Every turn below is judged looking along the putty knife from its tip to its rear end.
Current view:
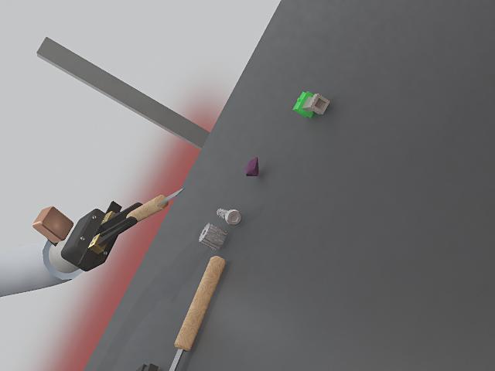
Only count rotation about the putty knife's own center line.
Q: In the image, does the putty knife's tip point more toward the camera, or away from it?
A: toward
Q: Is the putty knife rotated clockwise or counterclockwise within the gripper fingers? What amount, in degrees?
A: clockwise, 19°
